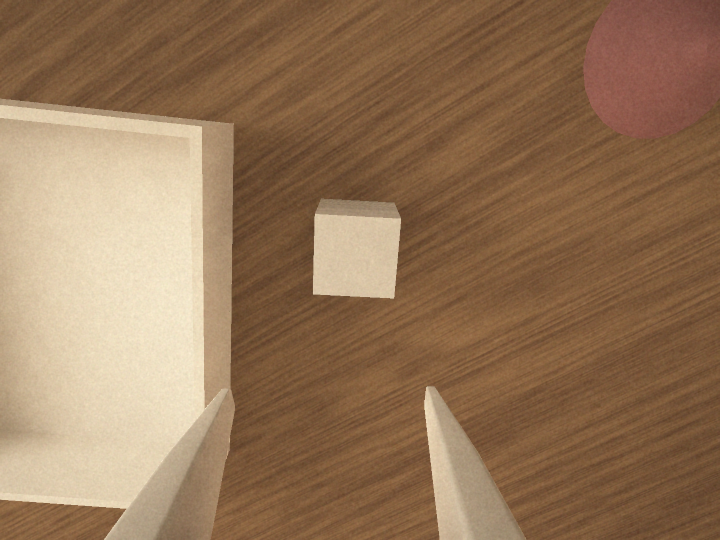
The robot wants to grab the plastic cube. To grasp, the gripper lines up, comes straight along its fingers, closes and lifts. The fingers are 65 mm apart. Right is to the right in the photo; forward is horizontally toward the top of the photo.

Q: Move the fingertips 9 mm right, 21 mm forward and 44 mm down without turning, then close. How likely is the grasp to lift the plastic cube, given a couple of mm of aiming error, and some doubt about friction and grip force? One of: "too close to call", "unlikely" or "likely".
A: too close to call

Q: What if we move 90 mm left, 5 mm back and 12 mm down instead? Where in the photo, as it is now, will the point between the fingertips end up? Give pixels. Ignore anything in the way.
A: (84, 390)

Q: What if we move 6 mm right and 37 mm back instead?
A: (347, 484)

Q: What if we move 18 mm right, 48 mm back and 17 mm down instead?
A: (377, 471)

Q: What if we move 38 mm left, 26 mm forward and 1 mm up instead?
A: (207, 327)

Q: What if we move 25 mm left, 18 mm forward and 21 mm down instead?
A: (264, 323)

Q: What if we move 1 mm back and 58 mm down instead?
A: (336, 323)

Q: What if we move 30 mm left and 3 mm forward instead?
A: (238, 389)
